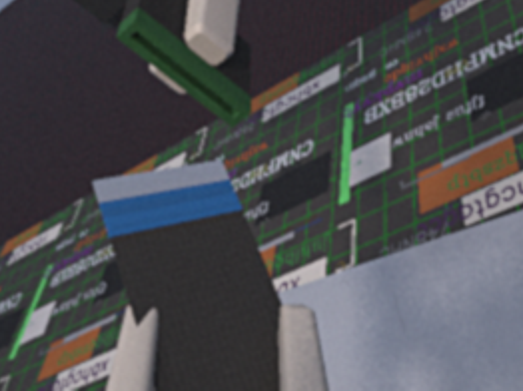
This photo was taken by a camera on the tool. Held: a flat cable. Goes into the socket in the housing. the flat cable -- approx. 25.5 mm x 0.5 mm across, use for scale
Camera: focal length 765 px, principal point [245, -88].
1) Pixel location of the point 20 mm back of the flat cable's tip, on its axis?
[200, 280]

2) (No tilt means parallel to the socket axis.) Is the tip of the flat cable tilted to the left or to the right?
The tip is tilted to the left.

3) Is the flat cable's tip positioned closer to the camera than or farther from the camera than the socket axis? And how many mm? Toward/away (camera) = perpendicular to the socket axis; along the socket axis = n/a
9 mm farther

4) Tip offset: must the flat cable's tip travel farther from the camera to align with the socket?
No

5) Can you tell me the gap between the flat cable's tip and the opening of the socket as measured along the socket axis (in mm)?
16

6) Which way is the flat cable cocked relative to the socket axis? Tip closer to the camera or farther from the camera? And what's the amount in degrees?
20.3° closer

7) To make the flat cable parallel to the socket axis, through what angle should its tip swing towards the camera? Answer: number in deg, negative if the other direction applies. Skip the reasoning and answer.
-20.3

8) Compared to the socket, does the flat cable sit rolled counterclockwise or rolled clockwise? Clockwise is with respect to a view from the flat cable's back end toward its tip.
Counterclockwise

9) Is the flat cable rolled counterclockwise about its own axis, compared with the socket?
Yes

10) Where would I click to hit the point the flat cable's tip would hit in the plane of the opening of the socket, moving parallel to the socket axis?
[169, 111]

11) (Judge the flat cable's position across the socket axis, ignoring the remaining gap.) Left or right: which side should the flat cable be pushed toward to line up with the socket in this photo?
right

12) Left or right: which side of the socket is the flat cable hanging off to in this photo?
left

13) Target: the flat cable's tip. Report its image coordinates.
[160, 170]

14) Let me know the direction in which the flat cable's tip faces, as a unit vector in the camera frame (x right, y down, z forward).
[-0.39, -0.68, 0.62]

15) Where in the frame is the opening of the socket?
[185, 76]

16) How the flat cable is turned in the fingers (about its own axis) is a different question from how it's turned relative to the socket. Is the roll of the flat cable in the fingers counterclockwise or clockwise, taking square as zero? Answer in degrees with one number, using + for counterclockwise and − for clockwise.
-24.7

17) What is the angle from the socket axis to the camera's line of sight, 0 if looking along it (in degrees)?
35.8
